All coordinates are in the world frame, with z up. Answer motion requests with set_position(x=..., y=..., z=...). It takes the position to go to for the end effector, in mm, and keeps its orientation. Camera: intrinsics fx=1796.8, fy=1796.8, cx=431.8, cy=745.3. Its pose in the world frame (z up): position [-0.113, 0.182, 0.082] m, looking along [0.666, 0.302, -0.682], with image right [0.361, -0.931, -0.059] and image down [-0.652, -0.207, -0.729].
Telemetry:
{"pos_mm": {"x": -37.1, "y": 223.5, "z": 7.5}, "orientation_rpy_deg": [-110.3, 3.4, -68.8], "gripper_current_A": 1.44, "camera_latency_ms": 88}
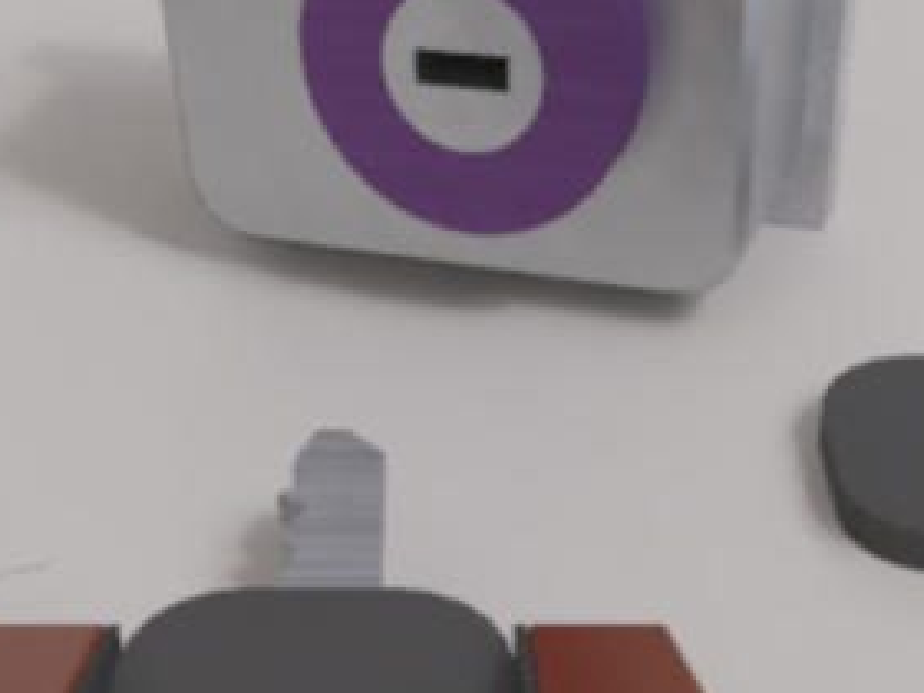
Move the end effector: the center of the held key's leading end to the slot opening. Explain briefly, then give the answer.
Now at {"x": -37.1, "y": 223.5, "z": 7.5}
Move by {"x": 33.1, "y": 1.7, "z": 14.0}
x: -37.1 + 33.1 = -4.0
y: 223.5 + 1.7 = 225.2
z: 7.5 + 14.0 = 21.5
Answer: set_position(x=-4.0, y=225.2, z=21.5)
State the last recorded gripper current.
1.44 A
